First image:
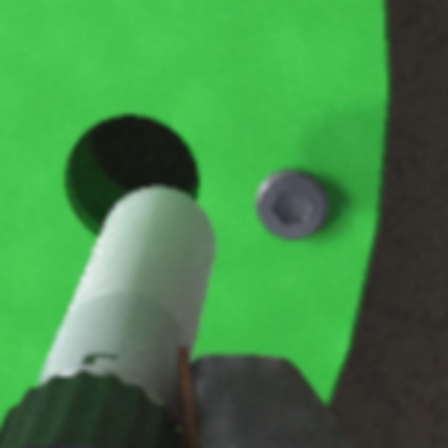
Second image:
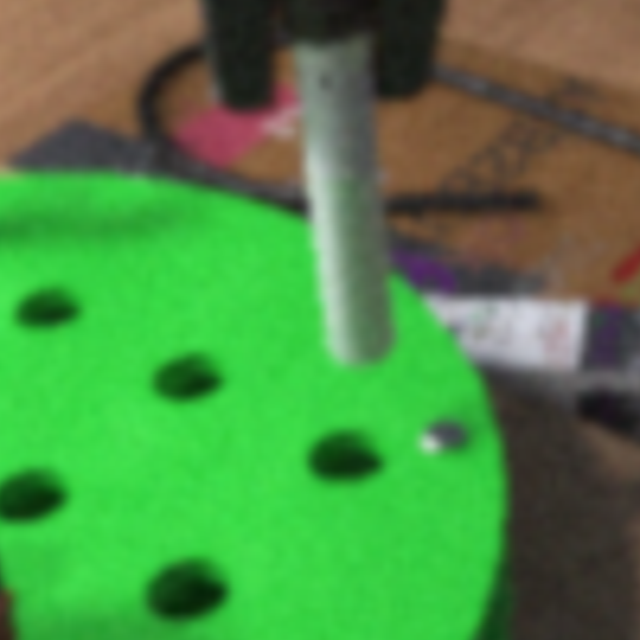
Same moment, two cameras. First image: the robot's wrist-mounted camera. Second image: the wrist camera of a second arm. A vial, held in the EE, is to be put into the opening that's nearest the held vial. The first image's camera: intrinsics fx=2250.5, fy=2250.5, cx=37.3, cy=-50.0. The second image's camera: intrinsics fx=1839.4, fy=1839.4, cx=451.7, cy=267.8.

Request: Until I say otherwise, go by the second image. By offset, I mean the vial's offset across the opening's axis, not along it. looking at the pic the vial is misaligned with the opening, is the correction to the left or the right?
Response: to the left

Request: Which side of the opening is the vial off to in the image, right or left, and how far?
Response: Right, 4 mm

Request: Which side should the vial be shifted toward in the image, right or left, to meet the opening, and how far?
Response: Left, 4 mm
